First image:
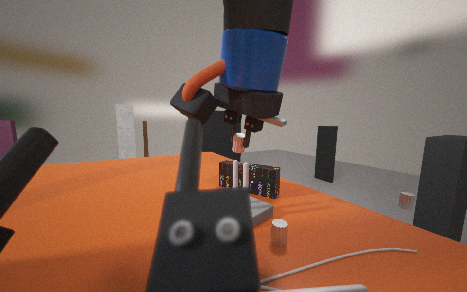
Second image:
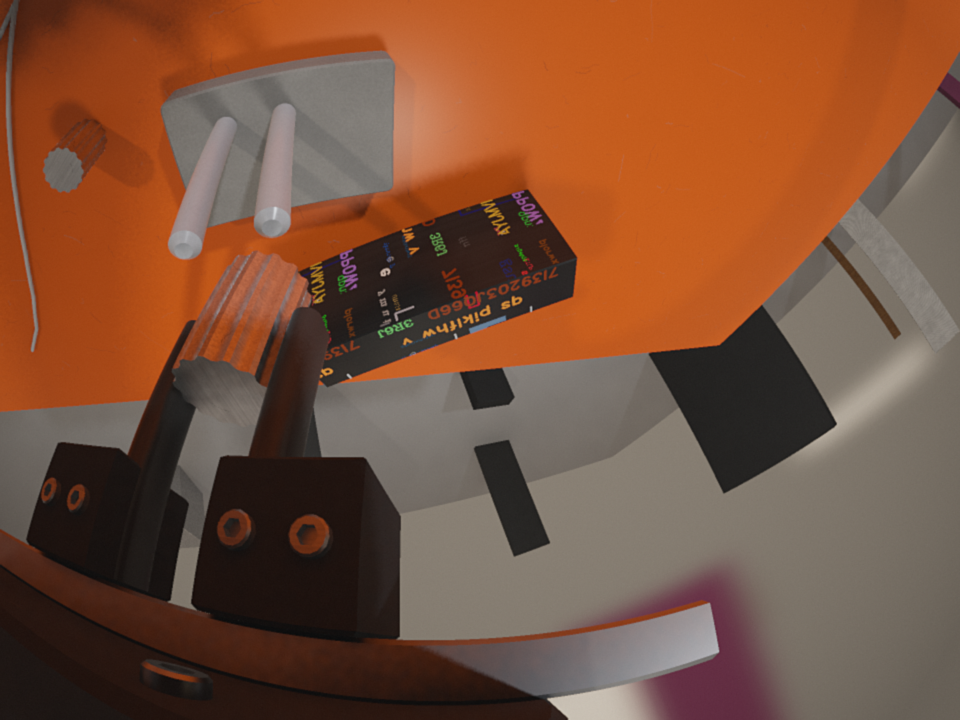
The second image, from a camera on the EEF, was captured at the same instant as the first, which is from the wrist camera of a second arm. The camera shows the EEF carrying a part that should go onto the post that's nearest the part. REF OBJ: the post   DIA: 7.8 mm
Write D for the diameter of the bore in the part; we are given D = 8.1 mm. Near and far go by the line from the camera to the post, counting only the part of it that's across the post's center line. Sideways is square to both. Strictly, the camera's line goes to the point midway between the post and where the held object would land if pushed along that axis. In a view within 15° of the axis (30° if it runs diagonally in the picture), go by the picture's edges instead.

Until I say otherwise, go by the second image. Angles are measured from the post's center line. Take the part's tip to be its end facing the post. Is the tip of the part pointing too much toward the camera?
No
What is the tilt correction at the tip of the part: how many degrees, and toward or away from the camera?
2.4° toward the camera
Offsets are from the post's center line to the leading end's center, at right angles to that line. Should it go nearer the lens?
Yes
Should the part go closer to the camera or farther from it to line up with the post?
Closer
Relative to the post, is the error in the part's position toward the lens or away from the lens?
Away from the lens
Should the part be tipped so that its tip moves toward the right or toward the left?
Its tip should move toward the left.
